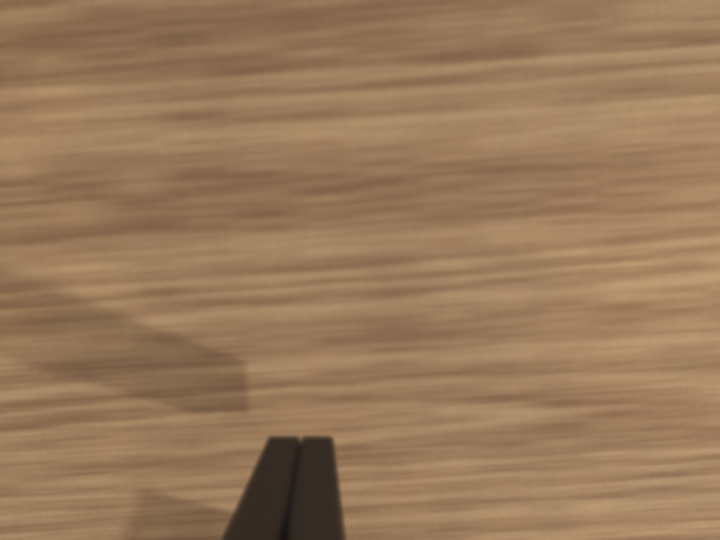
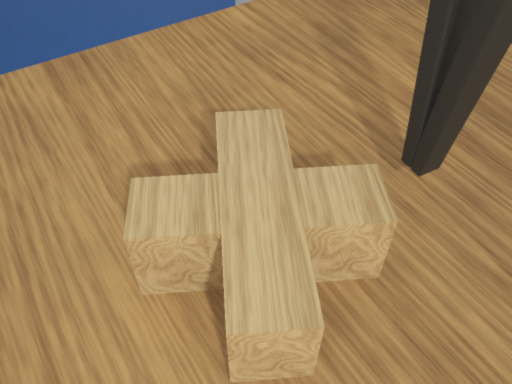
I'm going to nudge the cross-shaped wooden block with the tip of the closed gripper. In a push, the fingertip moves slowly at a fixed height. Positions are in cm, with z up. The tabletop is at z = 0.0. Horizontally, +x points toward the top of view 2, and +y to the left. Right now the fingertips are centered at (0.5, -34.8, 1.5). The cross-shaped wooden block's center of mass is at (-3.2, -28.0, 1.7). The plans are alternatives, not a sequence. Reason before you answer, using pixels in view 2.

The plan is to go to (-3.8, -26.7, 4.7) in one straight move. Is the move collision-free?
Path of the gripper's tip: (420, 163) to (217, 185)
Height above the table: 1.5 cm to 4.7 cm
After 2.7 cm, a finger hits the cross-shaped wooden block at (377, 163).
Answer: No.

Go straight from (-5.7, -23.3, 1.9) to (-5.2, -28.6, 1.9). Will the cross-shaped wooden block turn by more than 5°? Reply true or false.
Center of mass: (258, 229)
Path: (115, 285) to (277, 274)
Looking along the push, its line passes 2.1 cm right of the center of mass.
Pushing on the right turns it counterclockwise.
Answer: true

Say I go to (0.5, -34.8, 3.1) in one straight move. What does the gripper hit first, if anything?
Path of the gripper's tip: (420, 163) to (430, 135)
Height above the table: 1.5 cm to 3.1 cm
Nothing is in the way.
Answer: Nothing

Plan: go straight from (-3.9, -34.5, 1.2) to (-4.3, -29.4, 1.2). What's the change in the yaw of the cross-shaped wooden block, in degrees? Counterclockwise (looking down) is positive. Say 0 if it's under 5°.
Center of mass: (258, 229)
Path: (435, 252) to (296, 262)
Looking along the push, its line passes 1.2 cm left of the center of mass.
Pushing on the left turns it clockwise.
Answer: -10

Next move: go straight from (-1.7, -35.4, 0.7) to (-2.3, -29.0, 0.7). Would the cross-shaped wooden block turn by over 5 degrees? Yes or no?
Center of mass: (258, 229)
Path: (441, 216) to (283, 226)
Looking along the push, its line passes 0.8 cm right of the center of mass.
Pushing on the right turns it counterclockwise.
Answer: Yes
